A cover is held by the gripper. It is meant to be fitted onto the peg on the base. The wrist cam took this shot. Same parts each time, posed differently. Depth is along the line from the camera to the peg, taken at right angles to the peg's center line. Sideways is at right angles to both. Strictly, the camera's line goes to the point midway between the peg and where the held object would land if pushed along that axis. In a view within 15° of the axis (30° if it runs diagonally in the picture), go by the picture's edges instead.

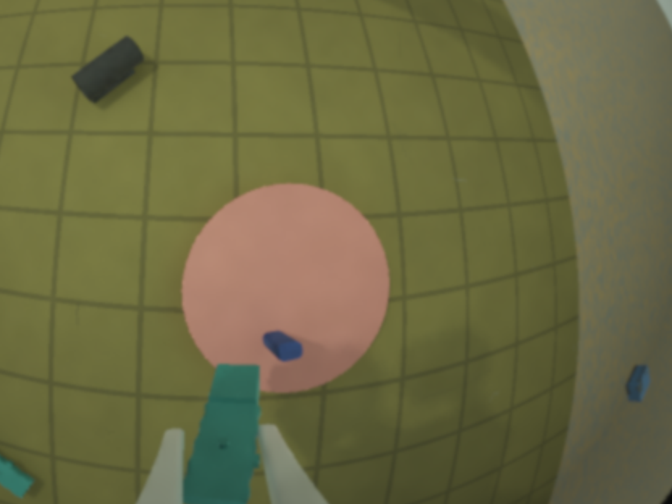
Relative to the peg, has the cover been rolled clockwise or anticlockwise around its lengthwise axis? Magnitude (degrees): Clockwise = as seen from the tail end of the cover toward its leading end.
Clockwise, 5°
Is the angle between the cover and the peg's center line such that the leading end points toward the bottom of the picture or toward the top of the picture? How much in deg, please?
Up, 29°
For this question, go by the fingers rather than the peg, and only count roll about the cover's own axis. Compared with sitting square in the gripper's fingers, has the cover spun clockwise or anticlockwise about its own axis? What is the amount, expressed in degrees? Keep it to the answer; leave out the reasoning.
Anticlockwise, 3°
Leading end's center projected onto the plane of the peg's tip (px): (236, 370)
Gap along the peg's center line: 8 mm

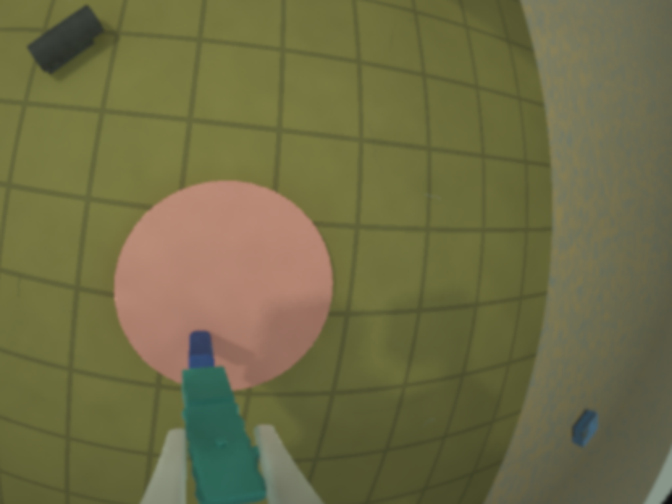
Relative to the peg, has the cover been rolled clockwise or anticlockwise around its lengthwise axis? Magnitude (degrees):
0°
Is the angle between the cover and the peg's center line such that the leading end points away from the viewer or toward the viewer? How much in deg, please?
Toward, 17°
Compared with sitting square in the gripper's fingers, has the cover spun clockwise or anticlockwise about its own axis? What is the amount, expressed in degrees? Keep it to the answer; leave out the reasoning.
Clockwise, 1°
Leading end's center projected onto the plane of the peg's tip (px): (202, 368)
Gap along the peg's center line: 10 mm

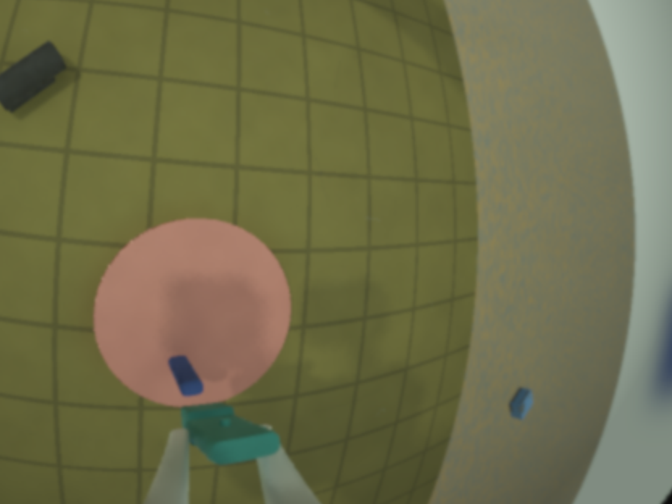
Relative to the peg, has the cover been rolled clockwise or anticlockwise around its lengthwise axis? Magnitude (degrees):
Clockwise, 3°
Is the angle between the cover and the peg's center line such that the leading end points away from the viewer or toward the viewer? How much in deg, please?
Away, 20°
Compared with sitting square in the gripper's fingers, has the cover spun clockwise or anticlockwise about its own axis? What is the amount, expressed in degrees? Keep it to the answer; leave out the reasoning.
Anticlockwise, 4°
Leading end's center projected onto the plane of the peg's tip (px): (187, 391)
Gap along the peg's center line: 24 mm

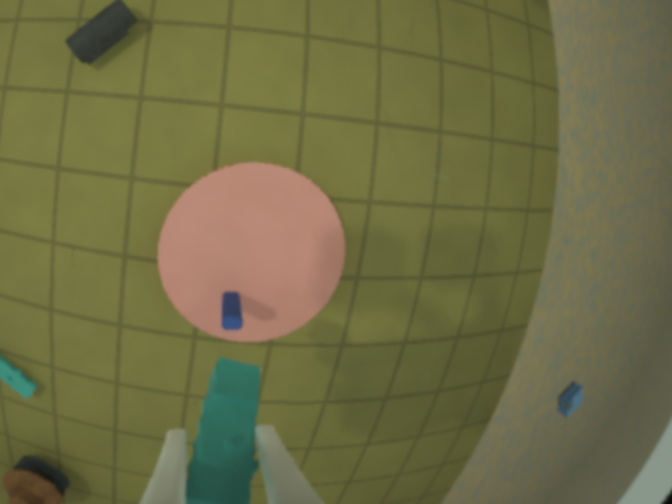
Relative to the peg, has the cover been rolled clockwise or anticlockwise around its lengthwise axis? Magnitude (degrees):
Clockwise, 18°
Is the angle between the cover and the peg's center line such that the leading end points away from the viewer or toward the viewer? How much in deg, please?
Toward, 14°
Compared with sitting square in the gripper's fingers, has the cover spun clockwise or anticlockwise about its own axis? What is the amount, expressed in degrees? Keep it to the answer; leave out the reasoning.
Clockwise, 15°
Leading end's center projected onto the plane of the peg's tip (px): (232, 317)
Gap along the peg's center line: 44 mm

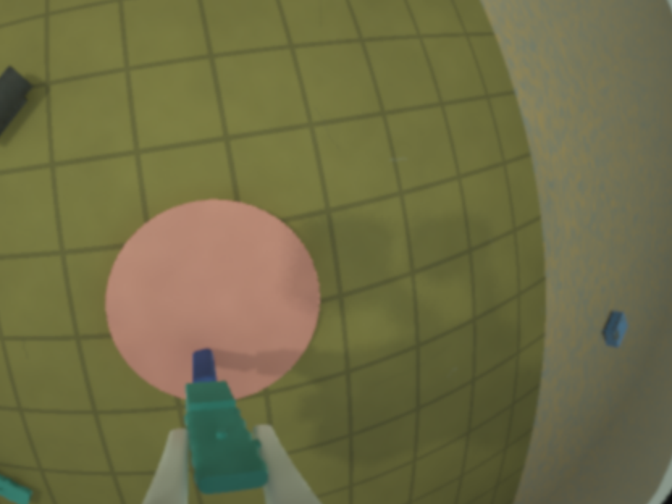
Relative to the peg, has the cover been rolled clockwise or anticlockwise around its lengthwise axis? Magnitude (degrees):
Clockwise, 16°
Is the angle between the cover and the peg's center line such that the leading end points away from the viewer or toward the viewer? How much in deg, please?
Away, 1°
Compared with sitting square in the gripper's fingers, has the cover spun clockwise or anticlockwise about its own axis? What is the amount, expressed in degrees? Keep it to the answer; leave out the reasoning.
0°
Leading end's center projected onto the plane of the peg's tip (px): (205, 380)
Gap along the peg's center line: 13 mm

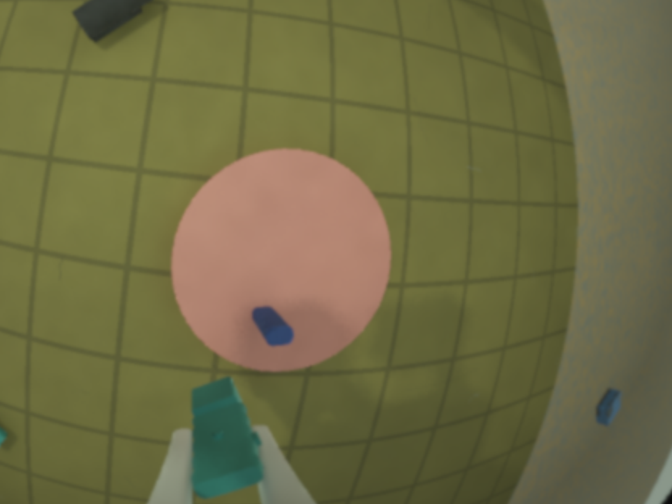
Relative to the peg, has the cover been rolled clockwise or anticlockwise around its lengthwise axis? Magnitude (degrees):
Anticlockwise, 21°
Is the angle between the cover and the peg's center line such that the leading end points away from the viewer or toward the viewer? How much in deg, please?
0°
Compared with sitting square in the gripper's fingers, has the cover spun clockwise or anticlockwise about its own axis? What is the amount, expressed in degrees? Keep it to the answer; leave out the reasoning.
Anticlockwise, 21°
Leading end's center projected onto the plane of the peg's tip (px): (216, 395)
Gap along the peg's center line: 0 mm

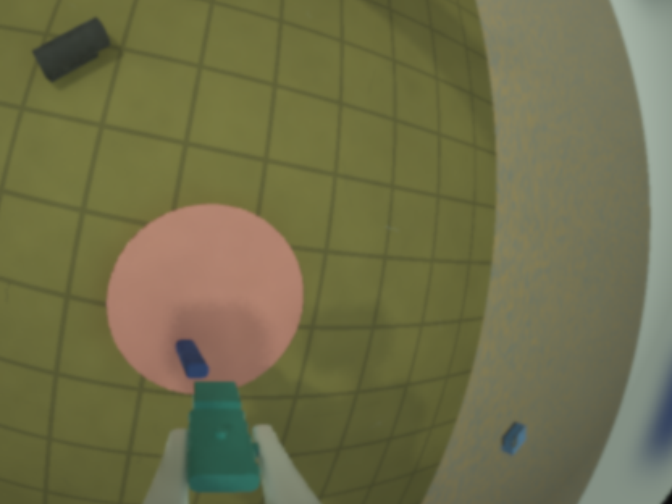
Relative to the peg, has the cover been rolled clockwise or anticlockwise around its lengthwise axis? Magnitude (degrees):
0°
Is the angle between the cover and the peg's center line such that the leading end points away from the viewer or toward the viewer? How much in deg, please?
Away, 5°
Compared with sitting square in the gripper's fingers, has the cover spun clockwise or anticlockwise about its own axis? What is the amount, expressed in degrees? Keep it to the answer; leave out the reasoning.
Clockwise, 4°
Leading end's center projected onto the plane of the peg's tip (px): (200, 369)
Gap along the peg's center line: 24 mm

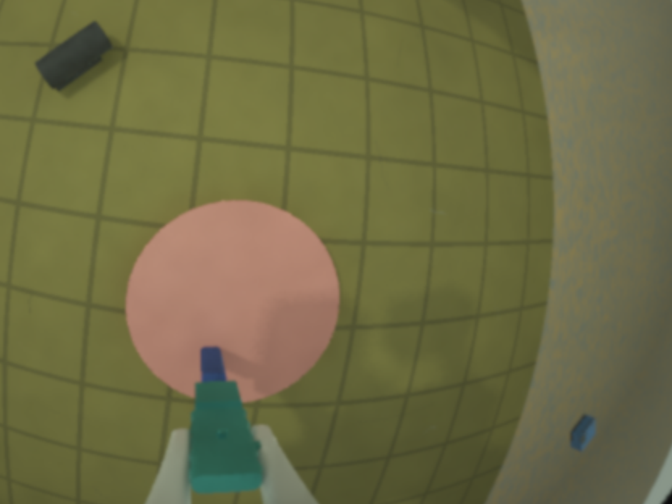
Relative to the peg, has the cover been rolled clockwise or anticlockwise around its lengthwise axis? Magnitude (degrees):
0°
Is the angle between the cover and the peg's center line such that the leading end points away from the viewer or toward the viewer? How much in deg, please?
0°
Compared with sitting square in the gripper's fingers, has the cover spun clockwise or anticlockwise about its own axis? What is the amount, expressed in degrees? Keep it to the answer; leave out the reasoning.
0°
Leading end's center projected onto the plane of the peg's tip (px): (214, 382)
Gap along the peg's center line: 12 mm
